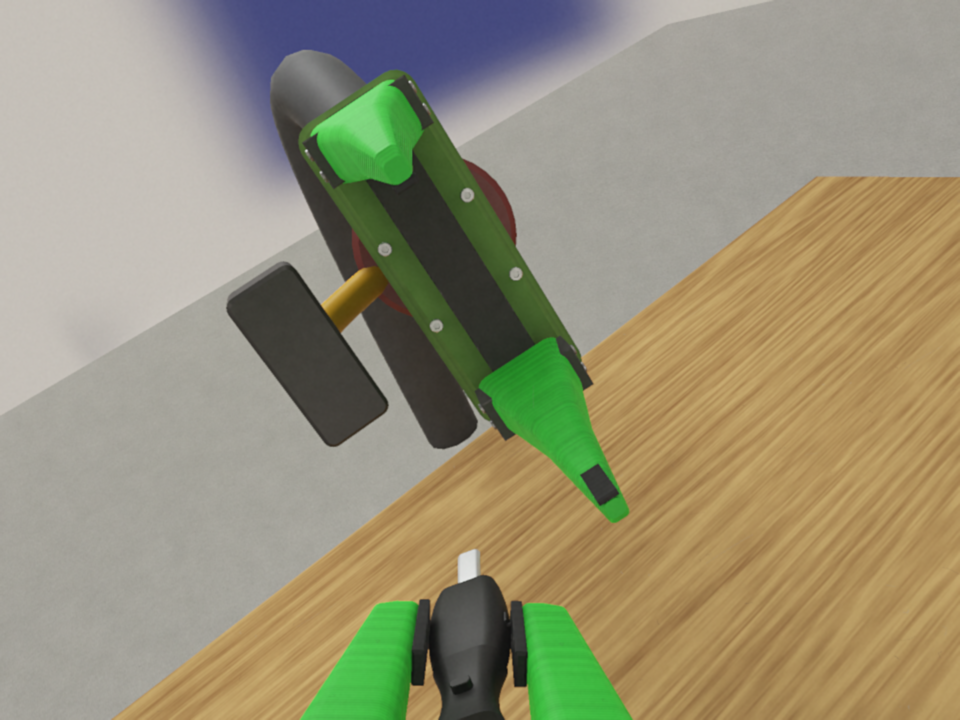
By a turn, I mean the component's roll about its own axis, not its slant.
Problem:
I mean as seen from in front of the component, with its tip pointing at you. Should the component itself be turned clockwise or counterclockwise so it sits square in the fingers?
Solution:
Counterclockwise

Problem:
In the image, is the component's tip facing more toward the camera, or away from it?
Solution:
Away

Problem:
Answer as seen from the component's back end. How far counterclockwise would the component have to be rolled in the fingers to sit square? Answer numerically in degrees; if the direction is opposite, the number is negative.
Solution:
-22.7

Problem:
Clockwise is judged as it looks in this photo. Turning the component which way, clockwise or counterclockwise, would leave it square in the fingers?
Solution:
Clockwise
